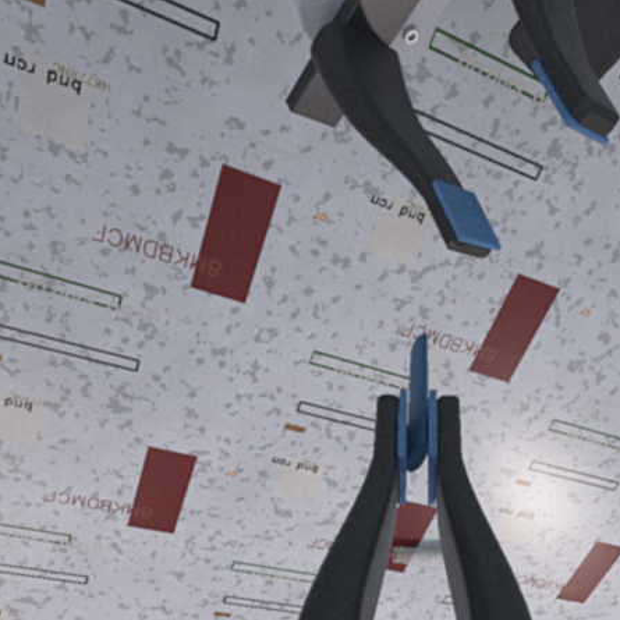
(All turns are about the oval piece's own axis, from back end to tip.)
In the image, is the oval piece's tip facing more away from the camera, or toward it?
away

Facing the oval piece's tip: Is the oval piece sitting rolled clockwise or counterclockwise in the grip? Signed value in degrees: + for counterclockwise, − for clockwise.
24
